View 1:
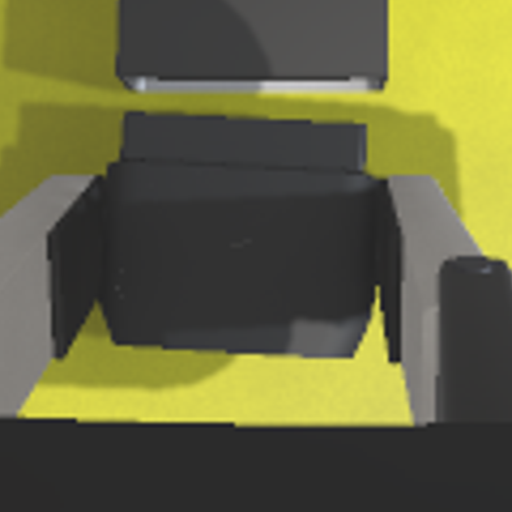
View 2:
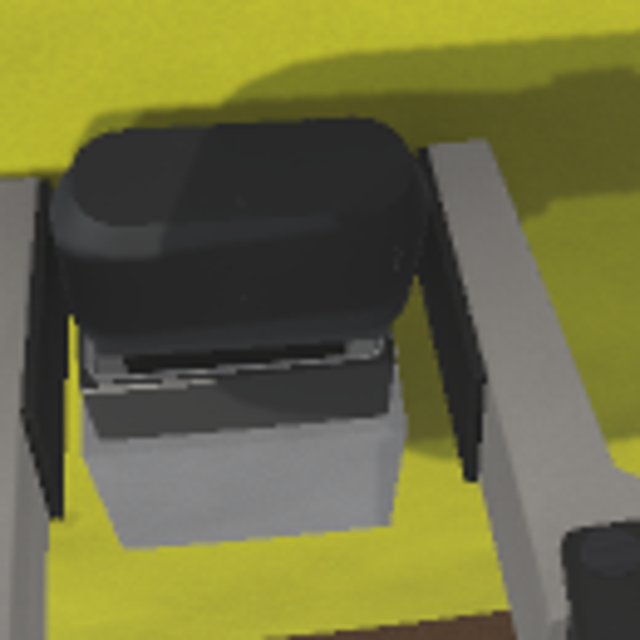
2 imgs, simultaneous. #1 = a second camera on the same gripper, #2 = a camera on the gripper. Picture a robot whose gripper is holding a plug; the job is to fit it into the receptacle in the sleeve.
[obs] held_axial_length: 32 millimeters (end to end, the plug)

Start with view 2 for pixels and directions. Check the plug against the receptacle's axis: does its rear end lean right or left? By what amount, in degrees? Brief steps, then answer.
Leading end at [239, 318]
30 mm back along its center line: [241, 179]
If it were straight, that would be at [225, 180]
The difference has a component of 15.4 px right
At about 10.45 px/mm, that's 15.4 / 10.45 = 1.5 mm
Its rear end leans asin(1.5 / 30) = 3° that way, so its leading end points left
=> Right, 3 degrees
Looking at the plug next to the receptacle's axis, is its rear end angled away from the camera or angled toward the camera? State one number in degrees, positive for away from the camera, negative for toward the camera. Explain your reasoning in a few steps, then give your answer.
If it were straight, the plug would be seen about 26° from end-on
It's seen about 26° from end-on
Its rear end leans 26 - 26 = 0°
=> 0
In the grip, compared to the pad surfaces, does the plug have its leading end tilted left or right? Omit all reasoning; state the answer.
Left
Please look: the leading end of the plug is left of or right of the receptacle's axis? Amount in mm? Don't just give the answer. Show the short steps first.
Leading end at [239, 318], receptacle at [233, 334]
Gap along the axis ≈ 5.3 mm
Pushed straight in, it lands at [241, 337]
Its miss has a component of 7.8 px right
Scale that way ≈ 8.5 px/mm
Offset = 7.8 / 8.5 = 0.9 mm
=> Right, 0.9 mm
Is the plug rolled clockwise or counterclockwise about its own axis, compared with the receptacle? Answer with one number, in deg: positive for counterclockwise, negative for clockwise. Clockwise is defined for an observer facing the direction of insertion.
0
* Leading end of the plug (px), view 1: [245, 121]
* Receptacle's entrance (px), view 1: [253, 85]
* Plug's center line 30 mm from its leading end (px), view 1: [233, 339]
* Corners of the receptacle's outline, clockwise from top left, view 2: [88, 313], [372, 288], [381, 353], [91, 378]
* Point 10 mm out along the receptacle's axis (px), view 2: [228, 295]
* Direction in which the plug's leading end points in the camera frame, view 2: [-0.08, 0.58, 0.81]
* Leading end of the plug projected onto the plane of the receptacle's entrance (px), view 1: [246, 84]
